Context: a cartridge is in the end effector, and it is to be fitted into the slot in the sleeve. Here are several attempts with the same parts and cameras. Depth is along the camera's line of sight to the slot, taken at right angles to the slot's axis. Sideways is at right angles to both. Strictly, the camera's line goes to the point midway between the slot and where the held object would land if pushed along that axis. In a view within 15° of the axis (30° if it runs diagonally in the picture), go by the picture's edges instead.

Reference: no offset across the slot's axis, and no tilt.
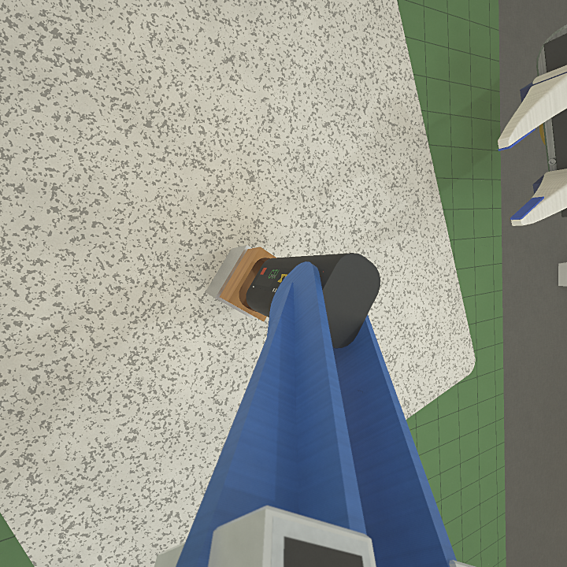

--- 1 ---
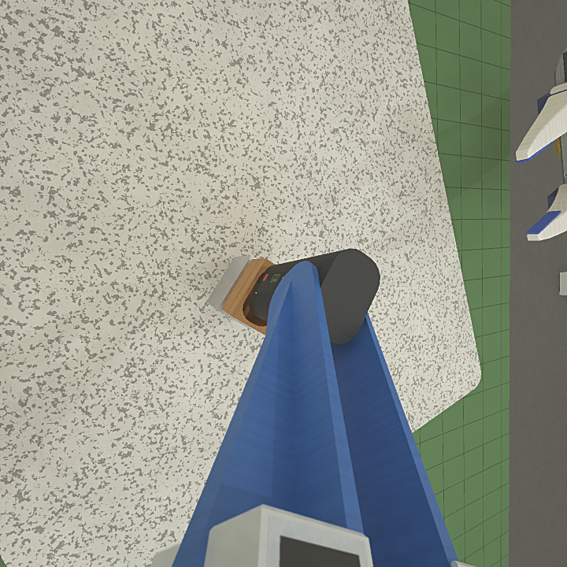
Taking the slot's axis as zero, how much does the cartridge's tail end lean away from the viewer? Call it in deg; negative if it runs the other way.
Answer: -2
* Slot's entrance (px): (267, 298)
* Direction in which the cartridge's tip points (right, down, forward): [-0.36, 0.02, 0.93]
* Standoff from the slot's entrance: 3.4 mm

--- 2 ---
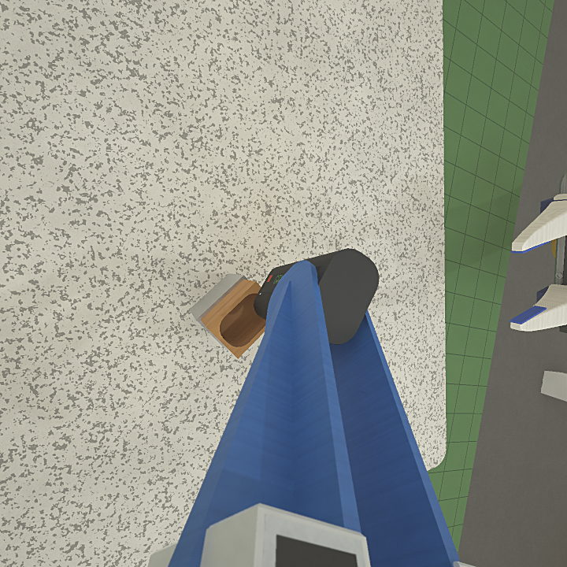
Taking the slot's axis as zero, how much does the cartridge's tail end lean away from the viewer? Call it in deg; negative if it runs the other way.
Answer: -6
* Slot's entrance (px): (247, 319)
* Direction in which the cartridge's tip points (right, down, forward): [-0.32, 0.03, 0.95]
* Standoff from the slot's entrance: 6.8 mm

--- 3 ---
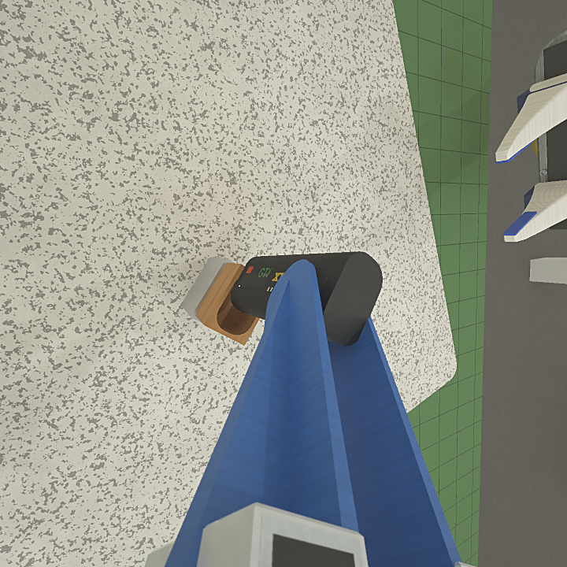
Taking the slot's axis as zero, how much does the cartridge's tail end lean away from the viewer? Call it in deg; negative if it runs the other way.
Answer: +5
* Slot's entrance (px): (242, 305)
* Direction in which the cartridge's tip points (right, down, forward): [-0.54, -0.05, 0.84]
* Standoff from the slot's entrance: 1.7 mm
